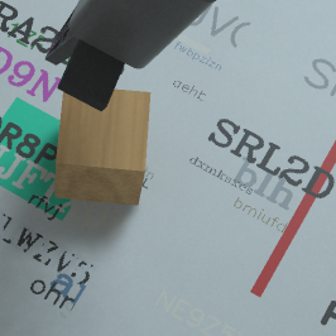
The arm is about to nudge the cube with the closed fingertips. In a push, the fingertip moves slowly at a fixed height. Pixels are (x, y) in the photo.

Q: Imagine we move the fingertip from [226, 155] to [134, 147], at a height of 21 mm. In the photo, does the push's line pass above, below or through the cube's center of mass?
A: Through it

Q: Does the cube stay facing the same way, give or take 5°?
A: Yes
